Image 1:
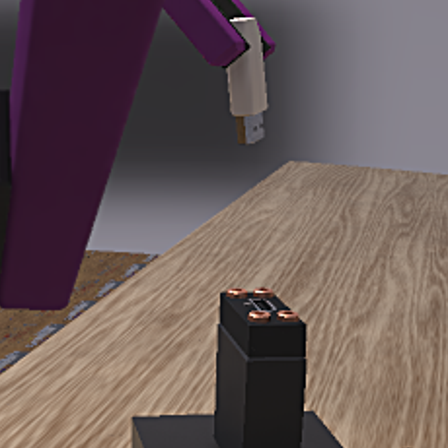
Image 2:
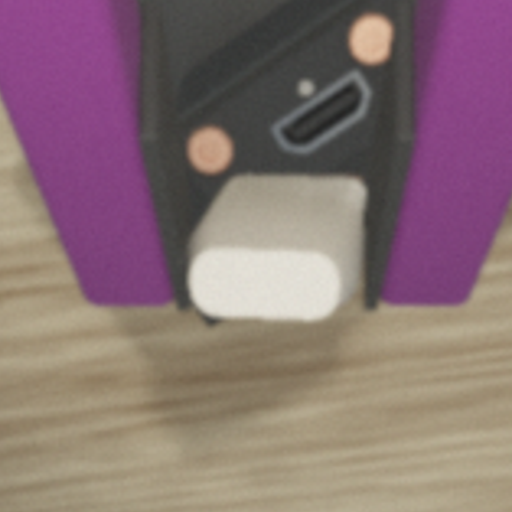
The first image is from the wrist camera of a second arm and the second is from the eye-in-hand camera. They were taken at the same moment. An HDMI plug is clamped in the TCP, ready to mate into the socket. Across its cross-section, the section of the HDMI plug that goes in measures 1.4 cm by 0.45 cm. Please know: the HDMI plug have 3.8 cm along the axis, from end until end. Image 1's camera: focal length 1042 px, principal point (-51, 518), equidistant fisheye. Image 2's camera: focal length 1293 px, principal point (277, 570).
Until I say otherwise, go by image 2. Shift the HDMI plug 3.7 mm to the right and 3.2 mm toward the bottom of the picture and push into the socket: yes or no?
No. Swing the HDMI plug's rear end 6° to the right and 3° toward the bottom of the picture, pivoting on its leading end. Twist it 33° anticlockwise, as seen from its rear end. Then make that move, and guide it straight in.
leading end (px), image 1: (252, 140)
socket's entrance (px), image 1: (262, 304)
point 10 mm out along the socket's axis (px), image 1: (263, 274)
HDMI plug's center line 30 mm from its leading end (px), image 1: (243, 45)
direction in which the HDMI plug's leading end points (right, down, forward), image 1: [0.16, 0.86, 0.49]
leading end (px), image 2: (303, 192)
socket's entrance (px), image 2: (324, 116)
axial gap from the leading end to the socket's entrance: 53.8 mm
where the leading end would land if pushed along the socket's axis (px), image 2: (300, 95)
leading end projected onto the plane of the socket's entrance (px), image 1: (249, 306)
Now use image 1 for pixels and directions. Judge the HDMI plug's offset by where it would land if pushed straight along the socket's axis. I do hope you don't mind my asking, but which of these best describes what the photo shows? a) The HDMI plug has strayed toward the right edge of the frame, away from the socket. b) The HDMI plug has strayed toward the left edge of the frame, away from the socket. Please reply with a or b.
b
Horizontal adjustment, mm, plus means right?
4.2 mm
